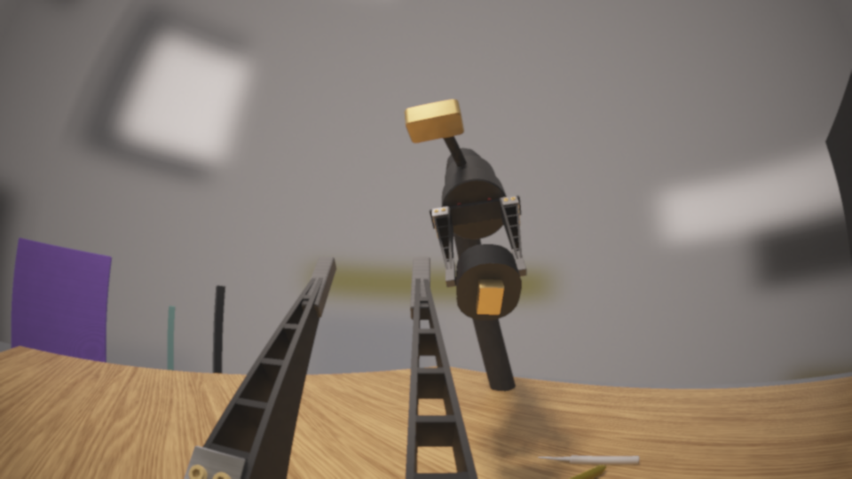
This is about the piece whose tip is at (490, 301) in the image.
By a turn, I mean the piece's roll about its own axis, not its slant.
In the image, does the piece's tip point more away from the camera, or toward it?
Toward
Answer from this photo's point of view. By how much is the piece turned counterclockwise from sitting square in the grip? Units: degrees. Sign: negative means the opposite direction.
-12
